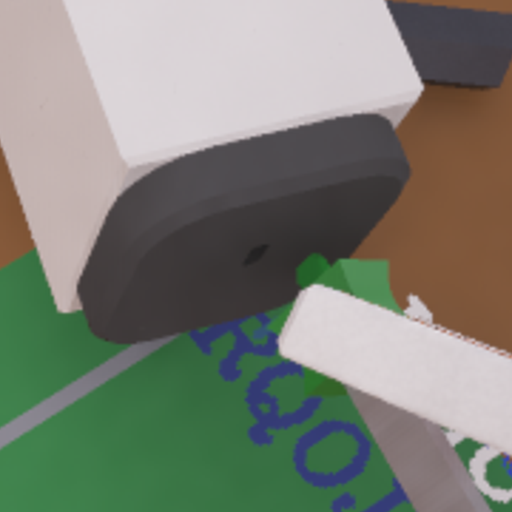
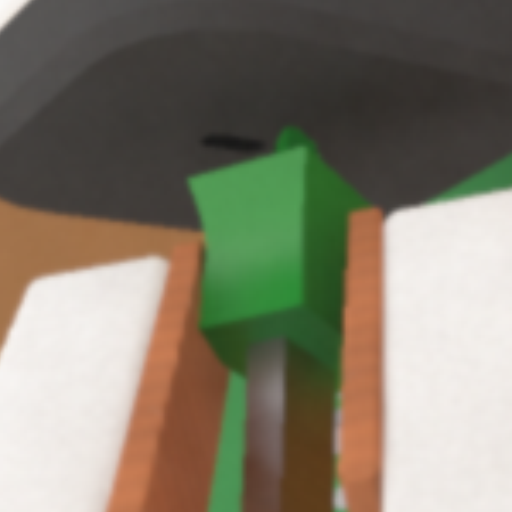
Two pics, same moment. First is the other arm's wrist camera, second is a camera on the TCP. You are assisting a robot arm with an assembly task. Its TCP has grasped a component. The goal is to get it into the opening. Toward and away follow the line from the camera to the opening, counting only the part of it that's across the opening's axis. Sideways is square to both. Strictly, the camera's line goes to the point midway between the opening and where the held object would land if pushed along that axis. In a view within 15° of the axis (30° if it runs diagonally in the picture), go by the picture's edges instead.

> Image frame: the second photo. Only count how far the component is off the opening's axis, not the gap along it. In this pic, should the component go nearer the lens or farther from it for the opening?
Farther
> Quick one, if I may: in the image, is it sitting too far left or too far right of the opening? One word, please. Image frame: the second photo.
right
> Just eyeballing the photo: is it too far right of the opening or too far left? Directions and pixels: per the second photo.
It's too far right.
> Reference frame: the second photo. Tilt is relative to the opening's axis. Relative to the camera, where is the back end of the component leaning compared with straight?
Toward the camera
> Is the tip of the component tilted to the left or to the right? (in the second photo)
The tip is tilted to the right.
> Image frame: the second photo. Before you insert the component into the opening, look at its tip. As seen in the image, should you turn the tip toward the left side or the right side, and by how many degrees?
The left side, 6 degrees
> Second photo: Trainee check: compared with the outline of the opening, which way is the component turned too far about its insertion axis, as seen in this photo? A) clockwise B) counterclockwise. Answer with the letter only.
A
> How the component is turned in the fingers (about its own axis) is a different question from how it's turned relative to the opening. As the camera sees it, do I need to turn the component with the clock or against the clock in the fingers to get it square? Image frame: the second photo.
with
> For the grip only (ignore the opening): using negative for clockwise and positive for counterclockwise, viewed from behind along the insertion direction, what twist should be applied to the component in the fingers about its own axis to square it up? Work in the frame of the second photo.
-17°
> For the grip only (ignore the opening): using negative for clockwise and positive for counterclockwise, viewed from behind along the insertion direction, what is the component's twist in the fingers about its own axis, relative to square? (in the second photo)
17°
